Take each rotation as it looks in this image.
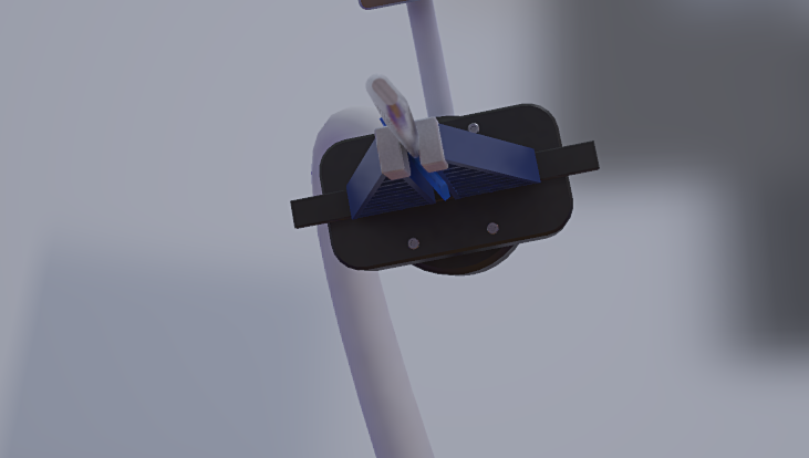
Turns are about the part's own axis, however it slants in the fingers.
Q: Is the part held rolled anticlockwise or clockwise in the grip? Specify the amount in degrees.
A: anticlockwise, 30°
